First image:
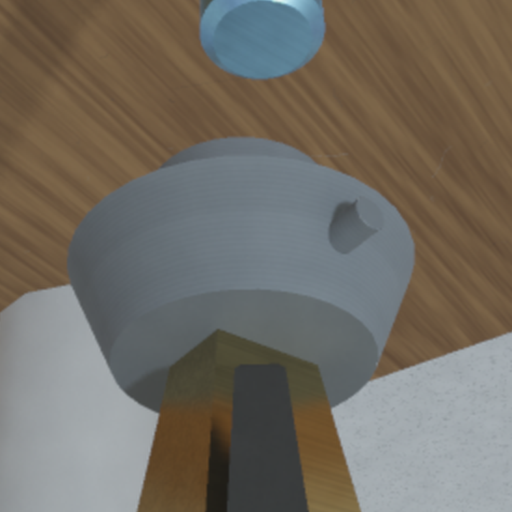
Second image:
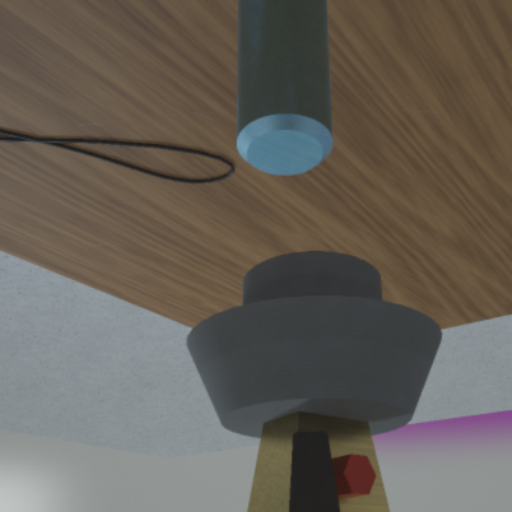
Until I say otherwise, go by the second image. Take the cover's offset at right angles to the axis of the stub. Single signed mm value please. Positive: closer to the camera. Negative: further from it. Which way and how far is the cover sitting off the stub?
2.8
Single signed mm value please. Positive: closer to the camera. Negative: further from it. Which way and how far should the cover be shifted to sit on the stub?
-2.8
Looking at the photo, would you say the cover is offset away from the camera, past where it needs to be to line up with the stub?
No
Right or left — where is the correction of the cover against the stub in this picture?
Left
